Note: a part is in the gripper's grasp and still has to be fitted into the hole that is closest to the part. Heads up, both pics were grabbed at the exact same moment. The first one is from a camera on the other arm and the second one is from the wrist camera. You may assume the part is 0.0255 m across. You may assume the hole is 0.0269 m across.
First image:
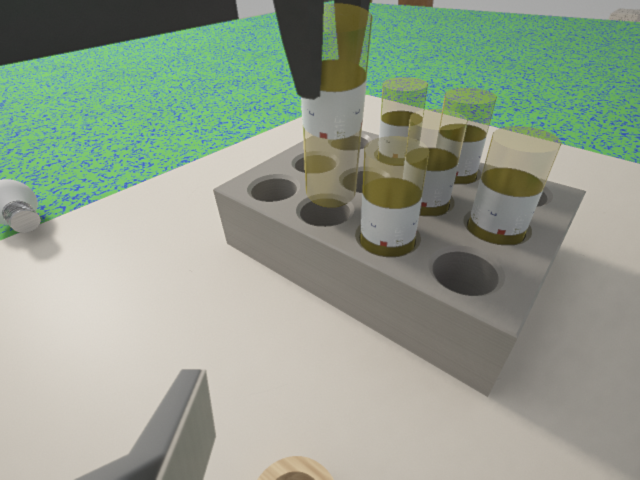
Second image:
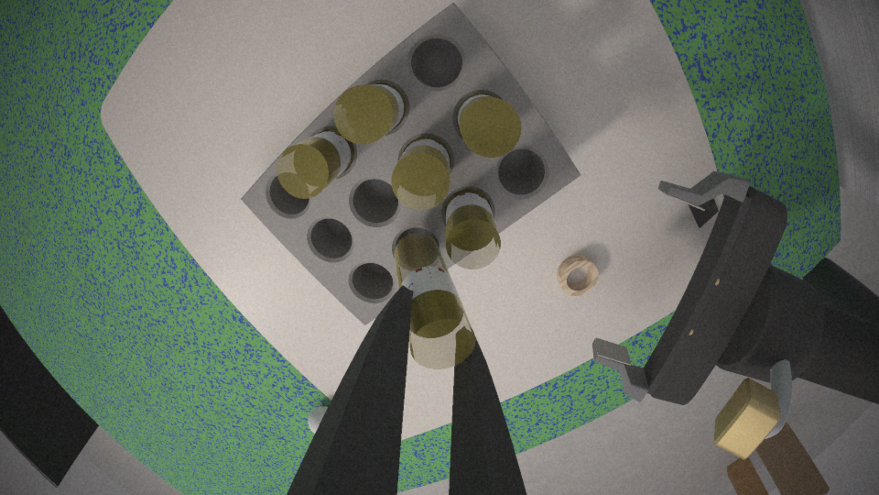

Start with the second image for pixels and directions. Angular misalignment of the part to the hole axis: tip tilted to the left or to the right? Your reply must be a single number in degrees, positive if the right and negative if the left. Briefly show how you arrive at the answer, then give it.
Tip at (416, 252)
50 mm back along its center line: (430, 301)
If it were straight, that would be at (408, 301)
The difference has a component of 21.9 px to the right
At about 2.23 px/mm, that's 21.9 / 2.23 = 9.8 mm
Its back end leans asin(9.8 / 50) = 11° that way, so its tip points to the left
=> -11

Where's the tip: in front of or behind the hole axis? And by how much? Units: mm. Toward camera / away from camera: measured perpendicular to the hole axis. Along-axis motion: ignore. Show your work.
The second image: tip at (416, 252), hole at (417, 249)
The first image: tip at (330, 191), hole at (325, 209)
Let g be the gap along the axis, d the offset away from the second image's camera, and s the offset to the right in the second image
s ≈ -0.1 mm
In the second image it looks 1.8 mm out along the axis: 0.44 g + 0.9 d = 1.8
In the first image it looks 9.0 mm out along the axis: 0.82 g - 0.02 d - 0.57 s = 9.0
Solving: g = 10.8 mm, d = -3.3 mm
=> 3.3 mm in front

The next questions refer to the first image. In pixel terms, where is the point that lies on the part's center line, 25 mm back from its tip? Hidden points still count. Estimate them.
(331, 150)

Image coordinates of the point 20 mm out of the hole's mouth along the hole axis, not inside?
(323, 175)

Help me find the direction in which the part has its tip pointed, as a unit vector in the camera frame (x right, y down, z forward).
[0.01, 0.63, 0.77]

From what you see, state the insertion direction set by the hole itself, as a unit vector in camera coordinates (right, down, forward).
[0.04, 0.77, 0.63]

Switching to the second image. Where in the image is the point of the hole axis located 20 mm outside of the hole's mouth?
(414, 265)

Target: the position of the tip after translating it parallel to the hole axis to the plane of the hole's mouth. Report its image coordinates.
(417, 244)

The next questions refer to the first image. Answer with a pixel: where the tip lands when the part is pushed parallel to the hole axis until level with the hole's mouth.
(331, 208)
